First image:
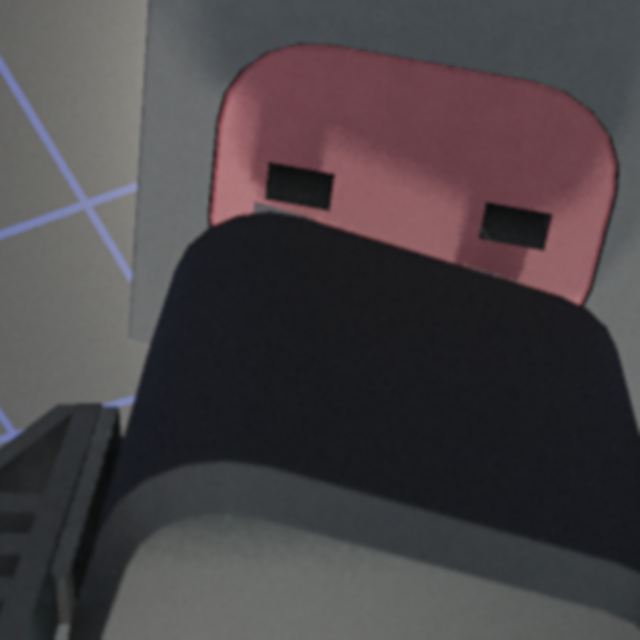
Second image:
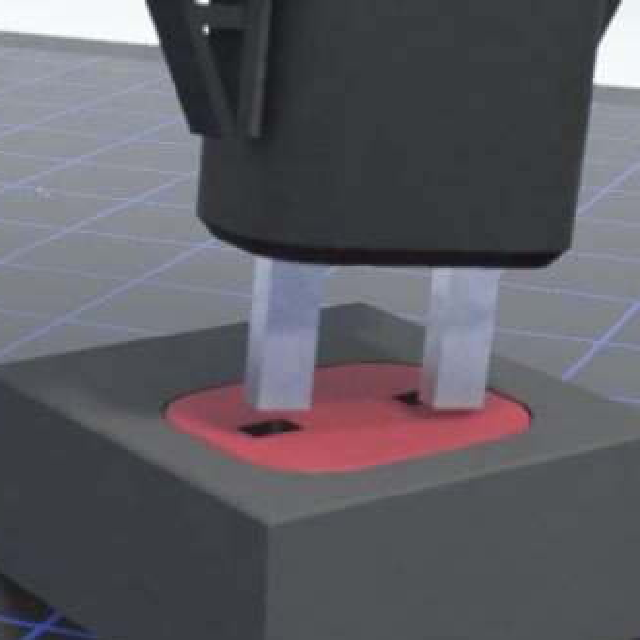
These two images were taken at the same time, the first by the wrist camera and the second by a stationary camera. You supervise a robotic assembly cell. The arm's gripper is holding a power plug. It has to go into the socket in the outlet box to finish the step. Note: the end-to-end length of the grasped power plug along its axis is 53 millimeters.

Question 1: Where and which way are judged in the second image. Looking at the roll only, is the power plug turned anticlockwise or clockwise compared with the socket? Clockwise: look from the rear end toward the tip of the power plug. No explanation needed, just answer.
Clockwise
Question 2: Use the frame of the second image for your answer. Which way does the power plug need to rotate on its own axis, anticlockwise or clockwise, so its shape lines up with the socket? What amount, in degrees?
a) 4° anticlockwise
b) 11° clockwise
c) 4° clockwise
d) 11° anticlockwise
d
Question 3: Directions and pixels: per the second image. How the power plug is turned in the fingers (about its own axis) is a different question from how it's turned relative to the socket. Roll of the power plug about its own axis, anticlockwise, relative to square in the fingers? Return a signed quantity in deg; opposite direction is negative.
-19
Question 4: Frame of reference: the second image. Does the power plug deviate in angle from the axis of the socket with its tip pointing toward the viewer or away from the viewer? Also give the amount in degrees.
6° toward
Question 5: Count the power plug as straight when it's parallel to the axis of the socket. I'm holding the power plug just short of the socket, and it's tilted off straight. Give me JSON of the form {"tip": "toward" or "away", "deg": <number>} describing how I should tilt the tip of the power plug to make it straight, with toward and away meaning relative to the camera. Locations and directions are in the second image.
{"tip": "away", "deg": 6}
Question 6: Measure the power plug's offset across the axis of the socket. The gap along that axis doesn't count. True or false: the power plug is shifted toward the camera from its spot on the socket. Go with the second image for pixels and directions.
True
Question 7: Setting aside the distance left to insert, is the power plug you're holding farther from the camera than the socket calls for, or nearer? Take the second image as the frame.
Nearer
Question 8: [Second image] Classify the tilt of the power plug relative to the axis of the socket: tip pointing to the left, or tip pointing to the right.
Left
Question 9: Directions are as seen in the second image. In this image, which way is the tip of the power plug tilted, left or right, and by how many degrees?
Left, 3 degrees
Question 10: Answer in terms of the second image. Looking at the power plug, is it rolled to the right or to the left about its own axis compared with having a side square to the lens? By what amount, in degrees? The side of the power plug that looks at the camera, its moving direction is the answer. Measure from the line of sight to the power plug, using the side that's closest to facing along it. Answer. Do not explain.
28° right
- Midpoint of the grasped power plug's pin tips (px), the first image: (383, 255)
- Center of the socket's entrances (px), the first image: (407, 206)
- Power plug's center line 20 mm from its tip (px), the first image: (382, 374)
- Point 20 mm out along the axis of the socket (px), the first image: (383, 322)
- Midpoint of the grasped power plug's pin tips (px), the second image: (364, 409)
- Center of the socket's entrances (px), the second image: (347, 412)
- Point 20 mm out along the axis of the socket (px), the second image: (355, 240)
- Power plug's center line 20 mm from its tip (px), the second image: (383, 230)
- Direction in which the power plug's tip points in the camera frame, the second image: [-0.09, 0.93, 0.36]
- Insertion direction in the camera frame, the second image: [-0.02, 0.90, 0.44]
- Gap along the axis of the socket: 2.0 mm
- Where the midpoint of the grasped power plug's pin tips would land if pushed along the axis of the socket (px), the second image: (363, 426)
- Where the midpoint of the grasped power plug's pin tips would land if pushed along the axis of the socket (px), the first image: (386, 245)
